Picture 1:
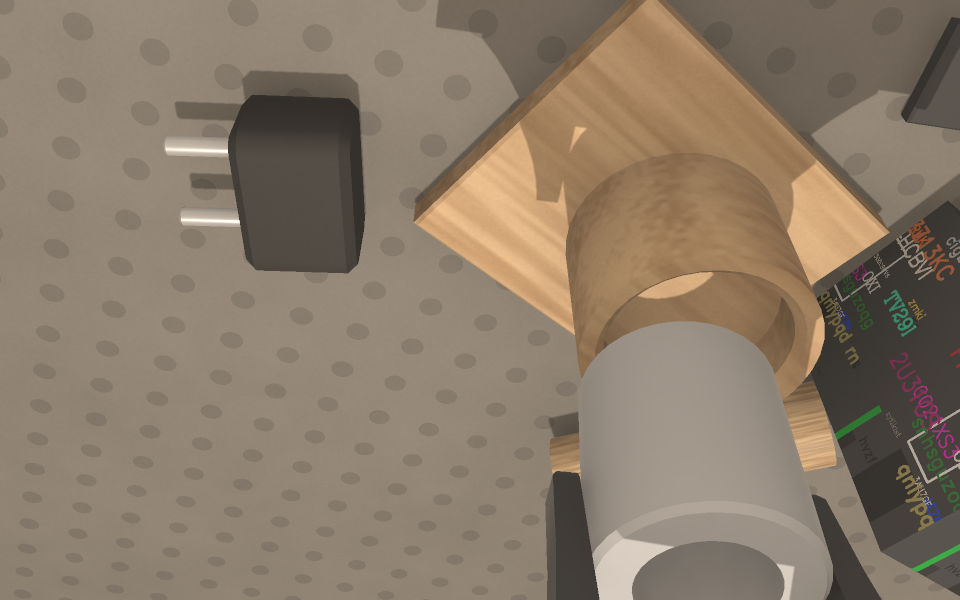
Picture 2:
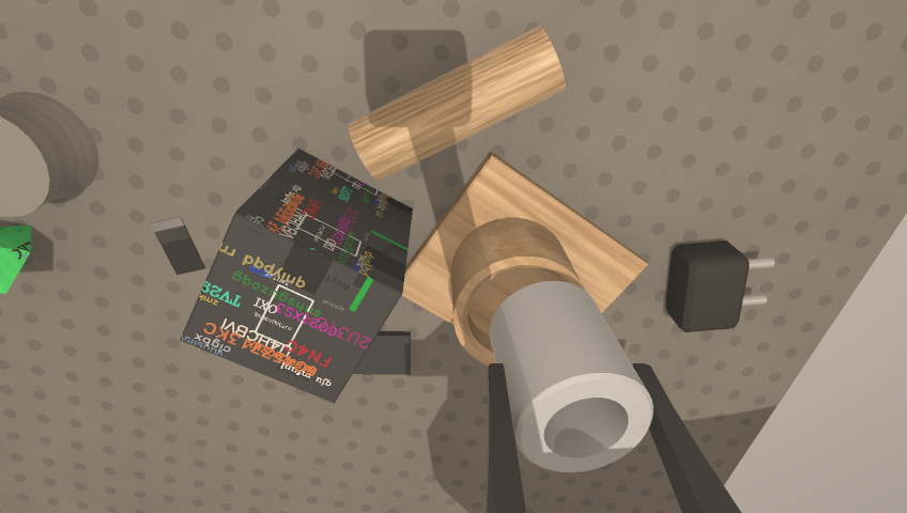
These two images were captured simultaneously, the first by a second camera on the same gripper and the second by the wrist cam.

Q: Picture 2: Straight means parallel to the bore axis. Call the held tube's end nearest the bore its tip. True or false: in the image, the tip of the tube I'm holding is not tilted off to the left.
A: False
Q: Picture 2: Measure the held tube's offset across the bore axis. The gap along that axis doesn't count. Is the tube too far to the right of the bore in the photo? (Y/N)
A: Y
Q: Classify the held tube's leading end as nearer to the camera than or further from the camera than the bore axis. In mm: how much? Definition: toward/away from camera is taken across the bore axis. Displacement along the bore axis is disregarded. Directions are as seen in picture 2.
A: 0.8 mm nearer
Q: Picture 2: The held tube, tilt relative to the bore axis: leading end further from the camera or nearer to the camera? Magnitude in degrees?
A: 6° nearer
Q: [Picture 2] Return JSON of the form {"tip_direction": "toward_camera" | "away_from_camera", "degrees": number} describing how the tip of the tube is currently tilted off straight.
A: {"tip_direction": "toward_camera", "degrees": 6}
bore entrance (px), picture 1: [699, 352]
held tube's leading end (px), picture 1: [676, 398]
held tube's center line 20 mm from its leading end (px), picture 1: [687, 471]
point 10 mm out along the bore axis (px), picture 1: [709, 386]
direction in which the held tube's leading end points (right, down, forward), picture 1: [0.06, -0.58, 0.81]
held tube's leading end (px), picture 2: [544, 327]
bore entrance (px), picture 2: [521, 317]
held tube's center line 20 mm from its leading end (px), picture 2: [560, 365]
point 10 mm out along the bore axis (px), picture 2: [525, 332]
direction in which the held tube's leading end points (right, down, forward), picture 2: [-0.11, -0.50, 0.86]
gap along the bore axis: 11.5 mm
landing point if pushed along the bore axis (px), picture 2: [538, 310]
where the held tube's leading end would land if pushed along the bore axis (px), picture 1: [667, 359]
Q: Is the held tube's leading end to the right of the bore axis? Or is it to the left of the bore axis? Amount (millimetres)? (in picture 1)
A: 7.0 mm left
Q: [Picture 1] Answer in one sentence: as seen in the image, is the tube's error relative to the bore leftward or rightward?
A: Its error is leftward.
